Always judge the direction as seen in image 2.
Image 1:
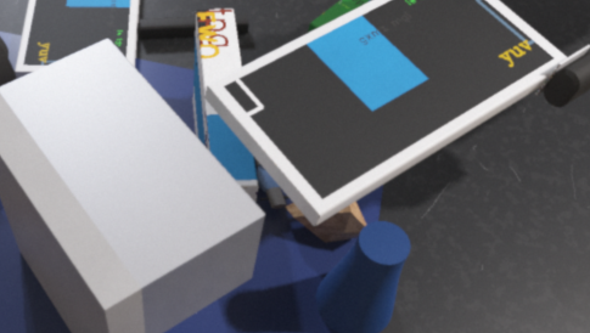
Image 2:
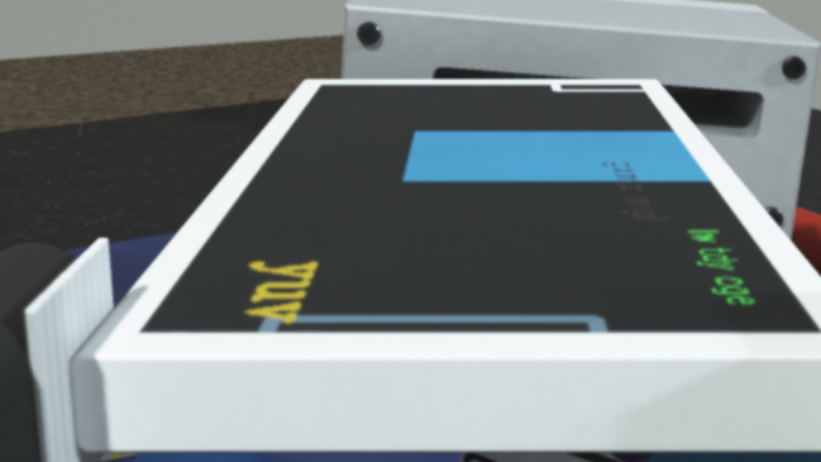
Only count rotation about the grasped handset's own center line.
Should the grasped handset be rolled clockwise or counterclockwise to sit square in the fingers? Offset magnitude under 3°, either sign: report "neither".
neither
